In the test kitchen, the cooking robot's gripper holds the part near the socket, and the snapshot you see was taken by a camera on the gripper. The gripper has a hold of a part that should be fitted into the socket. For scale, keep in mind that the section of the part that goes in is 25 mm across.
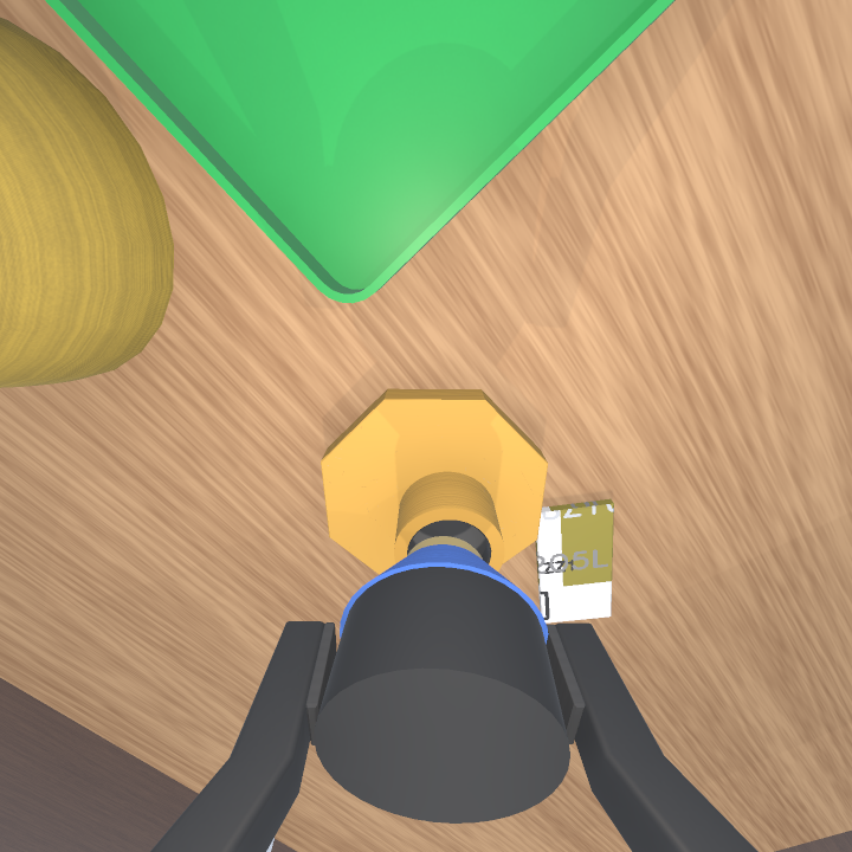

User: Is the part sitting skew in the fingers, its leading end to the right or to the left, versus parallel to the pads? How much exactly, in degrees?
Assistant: right, 5°
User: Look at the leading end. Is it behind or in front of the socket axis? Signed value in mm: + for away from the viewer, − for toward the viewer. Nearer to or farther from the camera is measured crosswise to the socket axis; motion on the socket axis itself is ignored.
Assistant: 0
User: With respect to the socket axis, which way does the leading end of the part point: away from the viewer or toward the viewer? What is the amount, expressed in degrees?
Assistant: 0°
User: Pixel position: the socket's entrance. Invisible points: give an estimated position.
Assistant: (449, 554)
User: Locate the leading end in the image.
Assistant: (444, 566)
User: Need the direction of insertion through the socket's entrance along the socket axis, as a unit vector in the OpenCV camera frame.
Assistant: [0.02, -0.40, 0.92]
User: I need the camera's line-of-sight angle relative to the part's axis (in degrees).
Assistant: 43°
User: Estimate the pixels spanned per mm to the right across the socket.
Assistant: 3.1
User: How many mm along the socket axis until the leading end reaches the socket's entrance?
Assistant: 6 mm
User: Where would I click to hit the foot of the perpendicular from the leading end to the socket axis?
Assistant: (449, 567)
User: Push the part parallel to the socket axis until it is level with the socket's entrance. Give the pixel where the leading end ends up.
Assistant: (443, 553)
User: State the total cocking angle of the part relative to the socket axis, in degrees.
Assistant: 3°
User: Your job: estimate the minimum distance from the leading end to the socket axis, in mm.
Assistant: 2 mm
